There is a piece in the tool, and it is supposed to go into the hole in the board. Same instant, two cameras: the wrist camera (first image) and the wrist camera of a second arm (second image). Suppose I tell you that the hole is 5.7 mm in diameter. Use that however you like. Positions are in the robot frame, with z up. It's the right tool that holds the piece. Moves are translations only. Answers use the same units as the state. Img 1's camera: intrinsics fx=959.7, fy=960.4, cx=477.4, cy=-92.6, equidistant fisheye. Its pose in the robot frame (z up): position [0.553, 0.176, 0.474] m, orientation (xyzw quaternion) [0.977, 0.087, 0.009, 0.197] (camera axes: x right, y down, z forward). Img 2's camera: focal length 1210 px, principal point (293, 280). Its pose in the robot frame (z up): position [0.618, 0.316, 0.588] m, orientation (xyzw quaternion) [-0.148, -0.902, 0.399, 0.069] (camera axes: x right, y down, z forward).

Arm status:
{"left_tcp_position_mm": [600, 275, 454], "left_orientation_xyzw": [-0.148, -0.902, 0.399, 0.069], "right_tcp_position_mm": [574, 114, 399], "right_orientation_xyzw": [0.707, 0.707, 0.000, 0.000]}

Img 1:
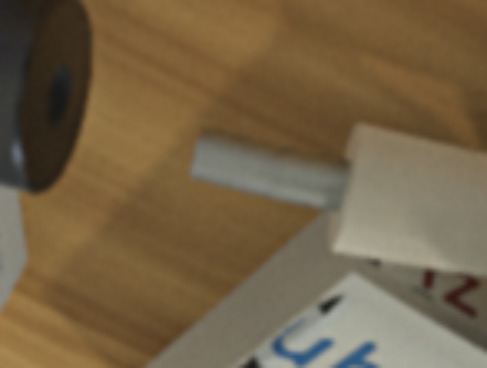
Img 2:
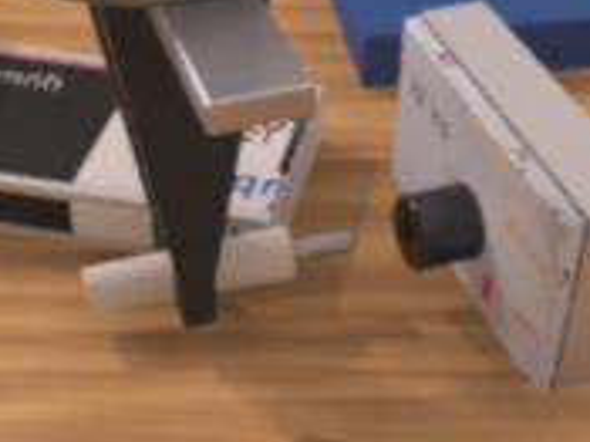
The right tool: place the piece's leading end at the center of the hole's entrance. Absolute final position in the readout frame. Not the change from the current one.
[562, 120, 403]

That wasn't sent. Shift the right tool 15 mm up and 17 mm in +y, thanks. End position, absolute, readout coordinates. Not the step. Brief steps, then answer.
Now at [574, 114, 399]
Move by [0, 17, 15]
x: 574 + 0 = 574
y: 114 + 17 = 131
z: 399 + 15 = 414
Answer: [574, 131, 414]
